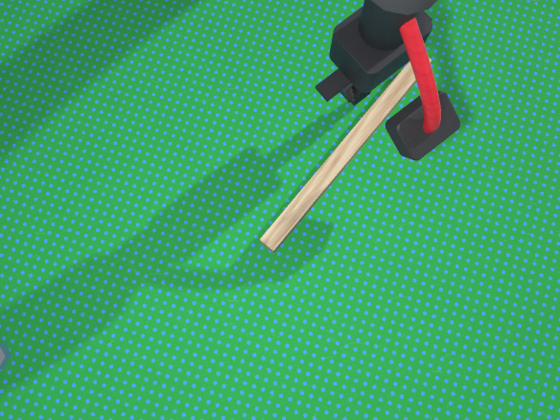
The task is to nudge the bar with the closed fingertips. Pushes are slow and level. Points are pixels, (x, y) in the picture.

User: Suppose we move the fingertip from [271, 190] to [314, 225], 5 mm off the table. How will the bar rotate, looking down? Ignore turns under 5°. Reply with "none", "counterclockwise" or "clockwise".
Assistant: counterclockwise
